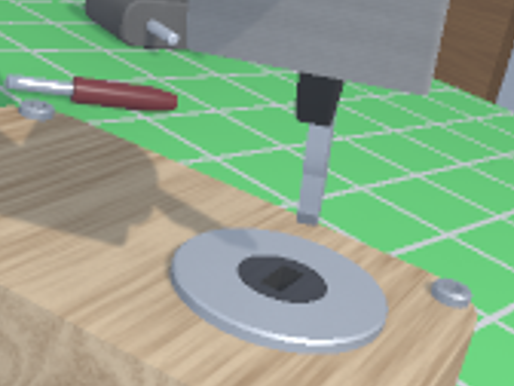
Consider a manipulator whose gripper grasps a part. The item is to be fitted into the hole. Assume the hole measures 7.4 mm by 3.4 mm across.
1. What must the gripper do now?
Swing the part's back end 6° to the right and 19° further from the camera, pivoting on its tip. Roll it 18° clockwise, as seen from its back end. Move the part 1.3 mm to the left and 0.9 mm further from the camera. Then slide it straight in.

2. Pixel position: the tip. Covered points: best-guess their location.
[308, 219]

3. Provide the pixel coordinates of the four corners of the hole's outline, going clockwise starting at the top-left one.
[258, 282], [284, 264], [305, 274], [280, 292]

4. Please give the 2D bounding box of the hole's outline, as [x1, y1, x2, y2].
[258, 264, 305, 292]

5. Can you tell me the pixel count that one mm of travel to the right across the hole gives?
7.3

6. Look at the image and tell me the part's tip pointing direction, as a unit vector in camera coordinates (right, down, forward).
[-0.12, 0.84, 0.53]

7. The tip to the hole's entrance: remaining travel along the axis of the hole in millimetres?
9.7 mm

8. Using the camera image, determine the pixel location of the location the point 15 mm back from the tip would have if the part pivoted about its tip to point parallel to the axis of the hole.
[337, 115]

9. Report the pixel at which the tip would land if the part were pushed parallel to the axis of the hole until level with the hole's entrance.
[290, 283]

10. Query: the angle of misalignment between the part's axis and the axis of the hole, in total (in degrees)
20
